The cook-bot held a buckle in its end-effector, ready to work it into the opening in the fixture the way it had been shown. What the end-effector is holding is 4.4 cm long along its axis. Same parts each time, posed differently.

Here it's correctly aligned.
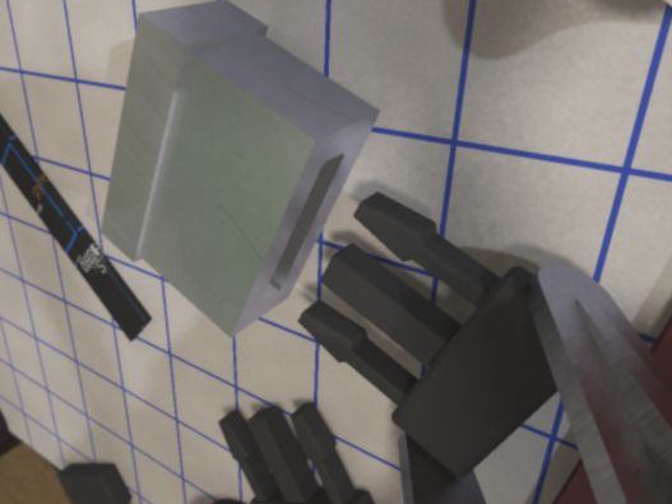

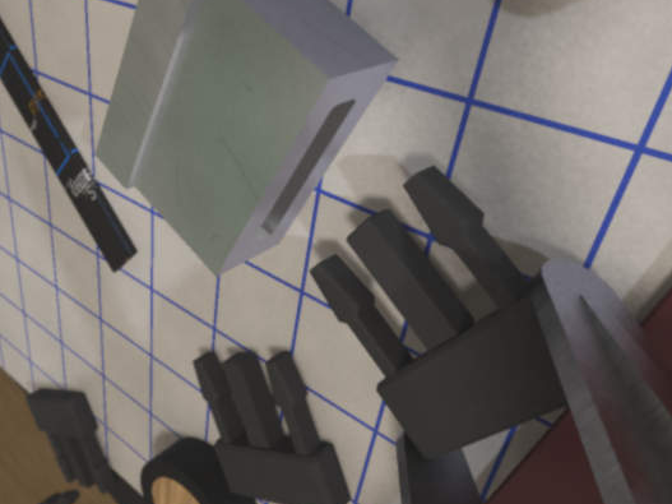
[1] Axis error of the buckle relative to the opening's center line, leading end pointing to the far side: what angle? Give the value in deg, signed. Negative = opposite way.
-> -3

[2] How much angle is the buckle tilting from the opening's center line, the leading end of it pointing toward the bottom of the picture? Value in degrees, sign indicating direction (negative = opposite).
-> -8

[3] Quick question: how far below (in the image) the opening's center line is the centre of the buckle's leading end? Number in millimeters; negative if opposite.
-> -2.9

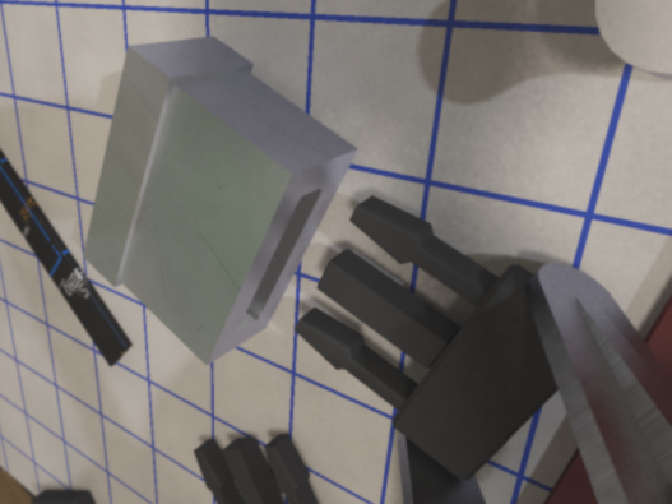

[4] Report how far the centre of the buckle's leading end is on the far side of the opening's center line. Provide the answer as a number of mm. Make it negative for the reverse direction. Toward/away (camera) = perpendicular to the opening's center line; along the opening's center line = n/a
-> -1.8

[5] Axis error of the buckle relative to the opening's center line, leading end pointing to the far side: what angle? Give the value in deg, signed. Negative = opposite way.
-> -2

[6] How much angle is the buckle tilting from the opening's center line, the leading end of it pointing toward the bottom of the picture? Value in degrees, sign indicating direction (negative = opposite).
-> +3

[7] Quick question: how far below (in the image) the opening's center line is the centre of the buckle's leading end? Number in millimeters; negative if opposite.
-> -6.5

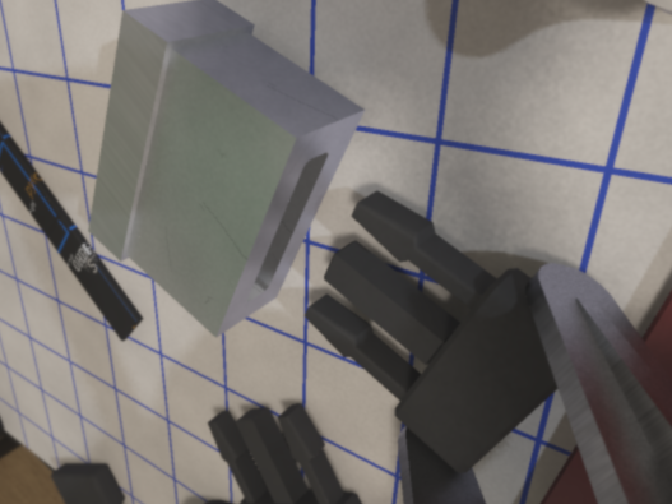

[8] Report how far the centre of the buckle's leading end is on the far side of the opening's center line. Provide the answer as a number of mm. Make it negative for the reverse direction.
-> +3.2

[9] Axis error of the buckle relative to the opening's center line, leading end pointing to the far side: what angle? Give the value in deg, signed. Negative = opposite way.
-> +2

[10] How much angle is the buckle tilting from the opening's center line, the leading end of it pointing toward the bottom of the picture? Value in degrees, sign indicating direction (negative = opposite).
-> -1

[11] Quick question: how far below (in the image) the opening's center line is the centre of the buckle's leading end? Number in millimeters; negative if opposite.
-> -2.6

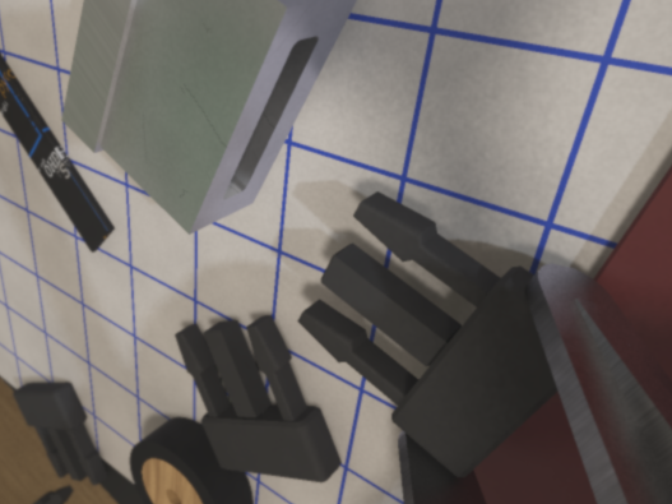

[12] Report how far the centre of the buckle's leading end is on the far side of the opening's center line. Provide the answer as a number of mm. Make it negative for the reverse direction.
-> +8.4

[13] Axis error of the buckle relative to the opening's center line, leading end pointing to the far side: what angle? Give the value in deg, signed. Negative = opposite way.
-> +3

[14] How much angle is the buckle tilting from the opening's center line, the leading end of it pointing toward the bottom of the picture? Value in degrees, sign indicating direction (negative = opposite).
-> +5

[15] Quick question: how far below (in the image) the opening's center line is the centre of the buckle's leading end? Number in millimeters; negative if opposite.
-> +10.7

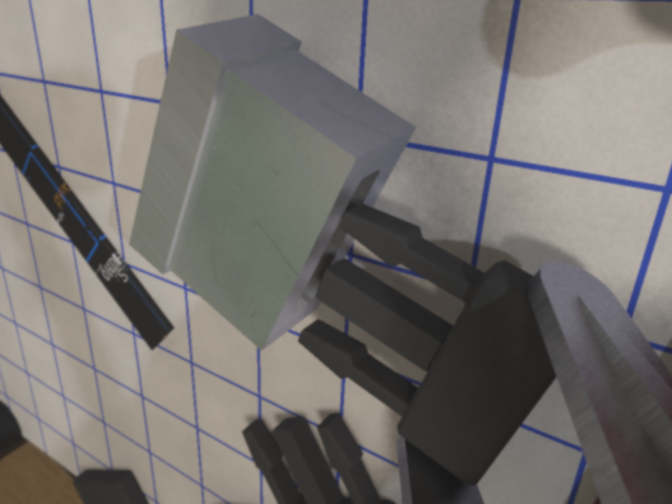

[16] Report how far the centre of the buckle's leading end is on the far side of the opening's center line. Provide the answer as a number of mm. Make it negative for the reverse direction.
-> -0.1

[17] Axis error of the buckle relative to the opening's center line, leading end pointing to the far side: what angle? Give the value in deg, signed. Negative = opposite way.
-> +5

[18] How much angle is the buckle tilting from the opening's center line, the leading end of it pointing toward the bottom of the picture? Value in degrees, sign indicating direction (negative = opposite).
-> +5

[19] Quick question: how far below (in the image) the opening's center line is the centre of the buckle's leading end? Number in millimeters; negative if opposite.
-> +5.1

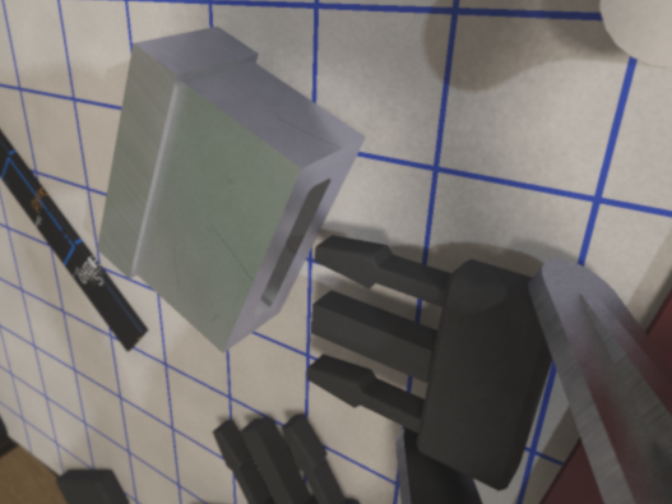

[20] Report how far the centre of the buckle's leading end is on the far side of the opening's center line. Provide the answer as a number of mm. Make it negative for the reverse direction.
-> +3.9

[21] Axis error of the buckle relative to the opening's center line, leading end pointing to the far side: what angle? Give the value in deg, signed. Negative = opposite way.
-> +14

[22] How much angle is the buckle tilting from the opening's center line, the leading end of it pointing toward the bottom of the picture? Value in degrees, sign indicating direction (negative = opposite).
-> +16

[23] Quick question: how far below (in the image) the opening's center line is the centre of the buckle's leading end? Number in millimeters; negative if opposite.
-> +5.2

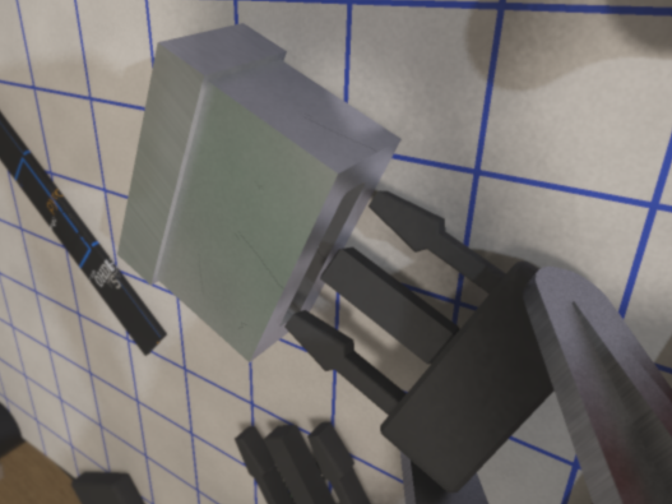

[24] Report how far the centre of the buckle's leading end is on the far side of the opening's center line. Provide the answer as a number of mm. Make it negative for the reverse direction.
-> -1.4

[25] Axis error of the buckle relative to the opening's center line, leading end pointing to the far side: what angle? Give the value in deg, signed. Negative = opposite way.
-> 0

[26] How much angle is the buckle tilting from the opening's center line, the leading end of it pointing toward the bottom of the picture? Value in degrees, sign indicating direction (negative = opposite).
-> 0

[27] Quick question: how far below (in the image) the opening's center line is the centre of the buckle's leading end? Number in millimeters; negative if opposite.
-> -1.8
